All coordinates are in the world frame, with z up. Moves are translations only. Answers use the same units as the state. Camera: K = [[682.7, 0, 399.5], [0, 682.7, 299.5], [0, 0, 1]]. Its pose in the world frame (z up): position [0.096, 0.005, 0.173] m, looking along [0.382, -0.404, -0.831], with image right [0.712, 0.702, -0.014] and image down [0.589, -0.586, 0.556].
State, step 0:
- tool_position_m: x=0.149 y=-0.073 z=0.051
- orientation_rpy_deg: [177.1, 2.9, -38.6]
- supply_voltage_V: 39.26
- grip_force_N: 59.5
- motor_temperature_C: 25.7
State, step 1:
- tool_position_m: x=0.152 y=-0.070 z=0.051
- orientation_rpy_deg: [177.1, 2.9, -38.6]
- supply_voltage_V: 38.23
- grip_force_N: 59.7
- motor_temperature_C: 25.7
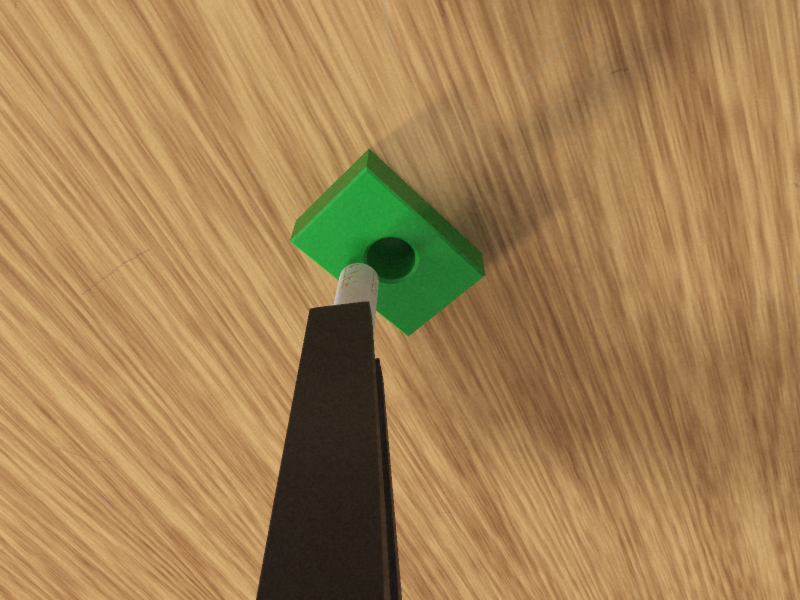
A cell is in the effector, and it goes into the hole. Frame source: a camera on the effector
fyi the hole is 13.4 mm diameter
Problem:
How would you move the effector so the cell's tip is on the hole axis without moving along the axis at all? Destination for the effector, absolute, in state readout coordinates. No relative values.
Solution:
x=0.156 y=-0.063 z=0.051
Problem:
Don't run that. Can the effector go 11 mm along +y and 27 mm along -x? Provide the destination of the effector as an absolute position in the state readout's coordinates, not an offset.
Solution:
x=0.125 y=-0.059 z=0.051
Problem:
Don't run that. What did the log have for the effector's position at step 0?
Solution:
x=0.149 y=-0.073 z=0.051
